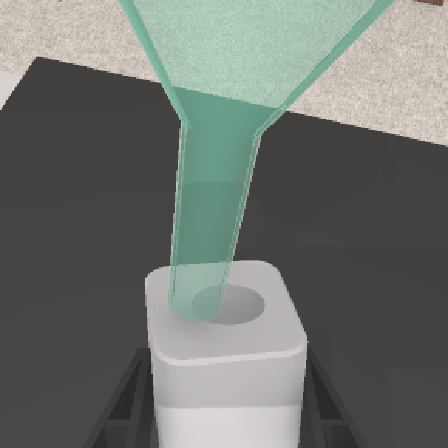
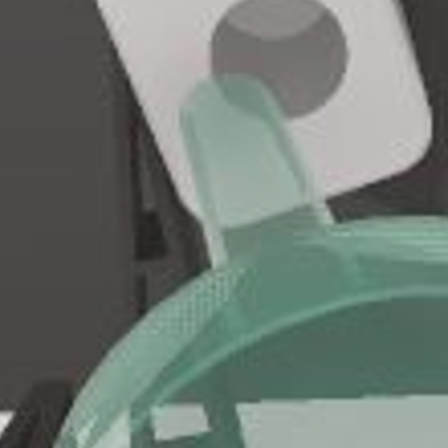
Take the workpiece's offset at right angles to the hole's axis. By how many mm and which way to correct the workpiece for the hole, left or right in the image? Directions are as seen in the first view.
7.0 mm right
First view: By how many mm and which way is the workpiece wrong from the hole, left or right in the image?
7.0 mm left
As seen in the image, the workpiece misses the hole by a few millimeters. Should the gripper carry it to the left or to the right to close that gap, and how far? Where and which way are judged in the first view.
To the right, 7.0 mm
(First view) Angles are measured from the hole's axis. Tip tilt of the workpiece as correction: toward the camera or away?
As correction, the tip should be tilted 6° toward the camera.
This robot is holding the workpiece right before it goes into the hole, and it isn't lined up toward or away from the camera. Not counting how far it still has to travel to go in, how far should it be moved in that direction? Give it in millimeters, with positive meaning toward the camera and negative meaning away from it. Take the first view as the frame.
-4.8 mm
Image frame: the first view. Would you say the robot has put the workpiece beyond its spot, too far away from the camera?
No
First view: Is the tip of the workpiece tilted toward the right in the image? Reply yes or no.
no
